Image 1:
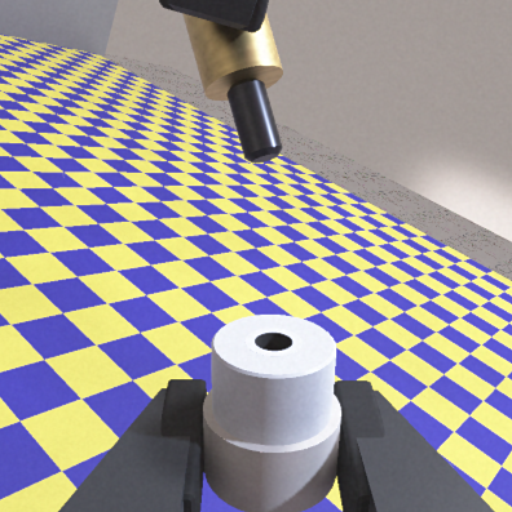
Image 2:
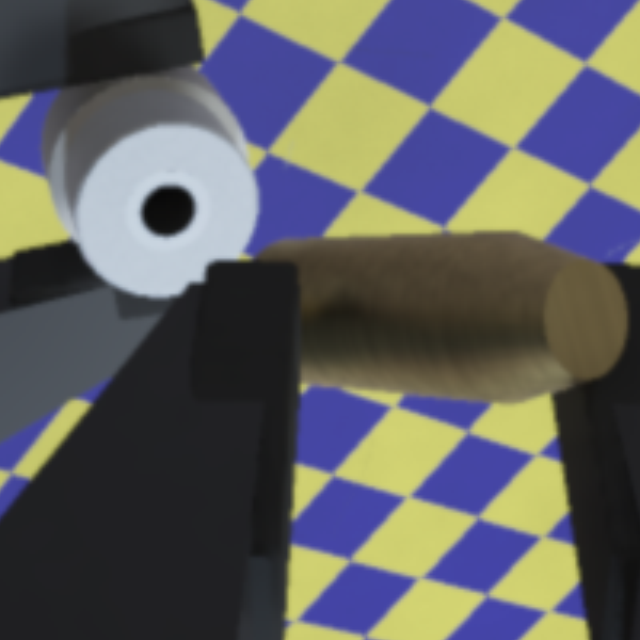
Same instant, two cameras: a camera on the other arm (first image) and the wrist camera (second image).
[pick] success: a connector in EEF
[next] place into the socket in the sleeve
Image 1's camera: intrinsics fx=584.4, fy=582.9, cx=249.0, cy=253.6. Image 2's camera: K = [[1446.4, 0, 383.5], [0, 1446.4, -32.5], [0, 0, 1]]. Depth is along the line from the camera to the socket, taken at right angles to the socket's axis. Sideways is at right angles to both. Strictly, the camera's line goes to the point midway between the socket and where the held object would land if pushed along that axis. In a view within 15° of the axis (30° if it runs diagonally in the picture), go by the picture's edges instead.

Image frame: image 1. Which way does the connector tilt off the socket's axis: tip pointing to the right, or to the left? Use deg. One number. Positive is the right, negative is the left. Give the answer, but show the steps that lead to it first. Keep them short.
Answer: Tip at [265, 158]
10 mm back along its center line: [246, 90]
If it were straight, that would be at [266, 83]
The difference has a component of 21.5 px to the left
At about 7.36 px/mm, that's 21.5 / 7.36 = 2.9 mm
Its tail end leans asin(2.9 / 10) = 17° that way, so its tip points to the right
Final answer: 17
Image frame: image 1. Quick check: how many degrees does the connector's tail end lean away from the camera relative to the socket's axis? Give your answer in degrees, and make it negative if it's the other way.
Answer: 24
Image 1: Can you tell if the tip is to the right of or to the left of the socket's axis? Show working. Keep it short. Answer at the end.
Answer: Tip at [265, 158], socket at [273, 341]
Gap along the axis ≈ 28.7 mm
Pushed straight in, it lands at [261, 341]
Its miss has a component of 12.1 px to the left
Scale that way ≈ 6.42 px/mm
Offset = 12.1 / 6.42 = 1.9 mm
Final answer: Left
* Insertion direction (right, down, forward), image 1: [-0.01, 0.93, 0.36]
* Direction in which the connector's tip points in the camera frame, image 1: [0.27, 0.96, -0.06]
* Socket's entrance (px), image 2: [168, 210]
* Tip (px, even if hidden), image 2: [221, 307]
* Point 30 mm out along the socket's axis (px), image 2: [225, 334]
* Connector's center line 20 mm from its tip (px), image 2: [360, 311]
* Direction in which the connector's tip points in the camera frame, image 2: [-0.61, 0.17, 0.77]
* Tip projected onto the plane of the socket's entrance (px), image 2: [167, 193]
